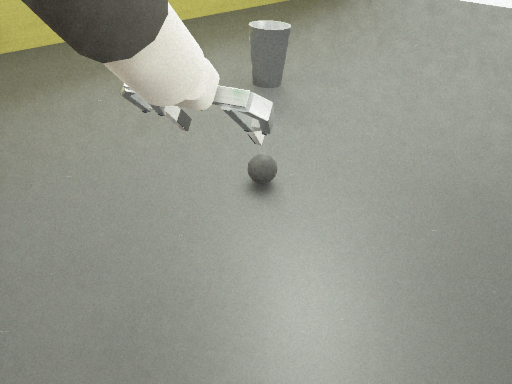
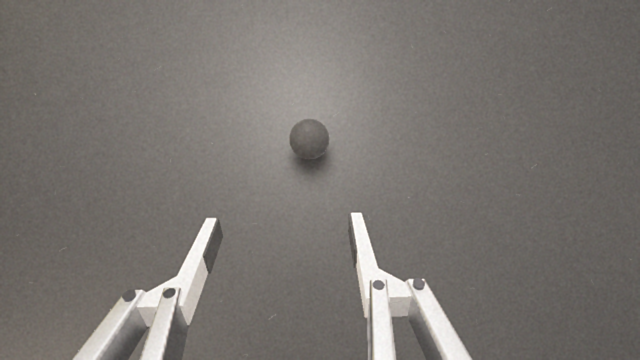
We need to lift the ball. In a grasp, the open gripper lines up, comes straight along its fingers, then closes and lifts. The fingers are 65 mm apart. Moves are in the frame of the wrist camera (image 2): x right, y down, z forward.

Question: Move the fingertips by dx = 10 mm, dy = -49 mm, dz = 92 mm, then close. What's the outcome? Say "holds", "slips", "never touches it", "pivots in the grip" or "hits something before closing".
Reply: holds

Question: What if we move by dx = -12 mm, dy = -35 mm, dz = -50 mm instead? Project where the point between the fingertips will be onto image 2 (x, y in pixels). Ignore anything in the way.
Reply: (235, 145)

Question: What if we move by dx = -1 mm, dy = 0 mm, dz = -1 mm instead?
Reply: (282, 225)

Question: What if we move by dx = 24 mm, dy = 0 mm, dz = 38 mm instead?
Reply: (329, 216)

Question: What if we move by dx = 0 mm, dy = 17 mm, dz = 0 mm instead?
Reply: (284, 258)
